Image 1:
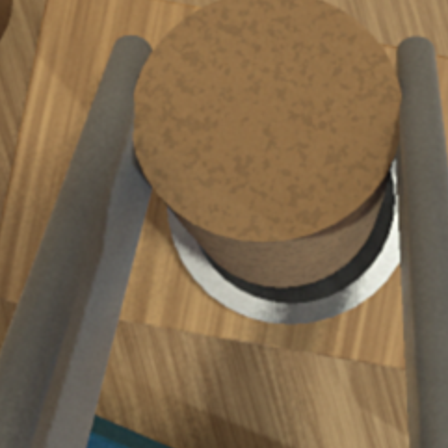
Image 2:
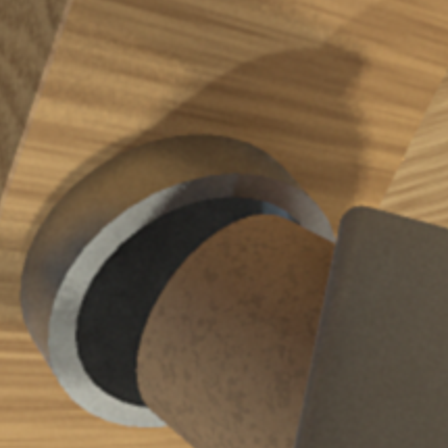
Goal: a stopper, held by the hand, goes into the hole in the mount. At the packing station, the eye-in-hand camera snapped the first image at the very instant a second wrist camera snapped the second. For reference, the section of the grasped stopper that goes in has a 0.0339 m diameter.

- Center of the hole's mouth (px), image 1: (292, 199)
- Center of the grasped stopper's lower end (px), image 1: (284, 193)
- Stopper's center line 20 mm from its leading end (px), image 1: (275, 151)
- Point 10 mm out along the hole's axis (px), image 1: (293, 200)
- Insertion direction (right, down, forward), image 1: [-0.10, 0.03, 0.99]
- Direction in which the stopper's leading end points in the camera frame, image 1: [-0.04, 0.34, 0.94]
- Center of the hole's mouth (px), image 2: (202, 308)
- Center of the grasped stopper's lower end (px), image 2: (228, 320)
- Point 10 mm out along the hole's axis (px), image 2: (236, 353)
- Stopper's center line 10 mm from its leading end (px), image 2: (284, 358)
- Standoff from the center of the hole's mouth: 5 mm
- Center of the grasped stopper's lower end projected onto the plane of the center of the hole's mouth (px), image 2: (211, 298)
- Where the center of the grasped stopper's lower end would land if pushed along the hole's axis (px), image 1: (283, 193)
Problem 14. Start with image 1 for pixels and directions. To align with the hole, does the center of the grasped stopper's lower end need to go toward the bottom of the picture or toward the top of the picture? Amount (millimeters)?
1 mm down
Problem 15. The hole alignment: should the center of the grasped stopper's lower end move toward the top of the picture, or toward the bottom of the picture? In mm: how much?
1 mm down
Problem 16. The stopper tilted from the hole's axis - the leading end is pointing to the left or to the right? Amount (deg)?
3.5° right
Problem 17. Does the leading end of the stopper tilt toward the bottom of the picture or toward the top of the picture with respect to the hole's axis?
Down
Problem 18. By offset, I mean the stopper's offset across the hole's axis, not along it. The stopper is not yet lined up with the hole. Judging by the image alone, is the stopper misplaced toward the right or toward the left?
Toward the left
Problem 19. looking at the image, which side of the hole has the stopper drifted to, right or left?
left
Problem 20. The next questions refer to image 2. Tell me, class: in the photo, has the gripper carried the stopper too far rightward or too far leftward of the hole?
It has carried it too far rightward.
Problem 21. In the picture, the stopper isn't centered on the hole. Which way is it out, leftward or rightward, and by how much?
Rightward, 2 mm
